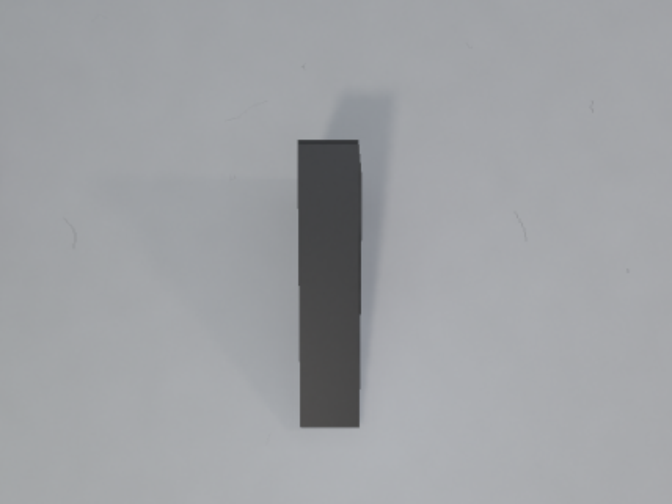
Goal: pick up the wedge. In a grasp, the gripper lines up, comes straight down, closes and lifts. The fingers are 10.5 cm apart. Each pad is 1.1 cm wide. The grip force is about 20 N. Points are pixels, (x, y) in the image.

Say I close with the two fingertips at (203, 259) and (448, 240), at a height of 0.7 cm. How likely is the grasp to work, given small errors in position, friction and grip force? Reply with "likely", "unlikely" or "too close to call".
likely
